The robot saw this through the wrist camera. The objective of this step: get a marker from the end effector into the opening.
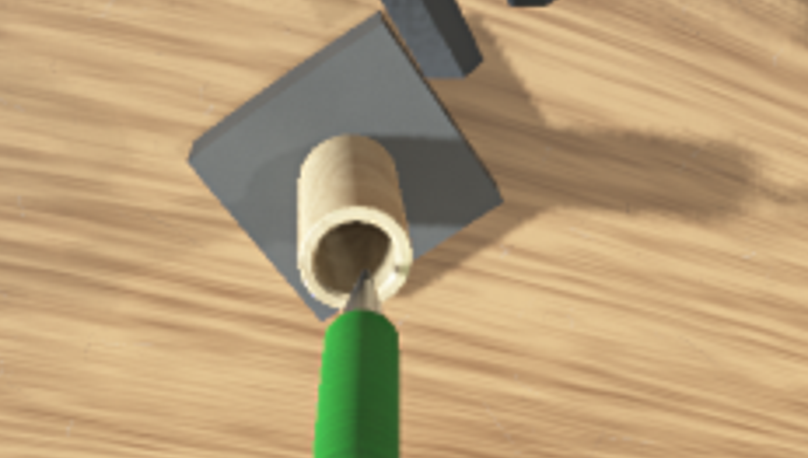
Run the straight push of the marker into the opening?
No. Swing the marker's back end 5 degrees right, pivoting on its leading end. Move the marker 1.7 mm left and 2.3 mm to the near side. Then guide it straight in.
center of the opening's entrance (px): (356, 260)
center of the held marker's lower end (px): (366, 272)
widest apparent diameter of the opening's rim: 82 px
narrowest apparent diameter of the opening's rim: 73 px
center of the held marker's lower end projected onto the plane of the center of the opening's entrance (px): (365, 269)
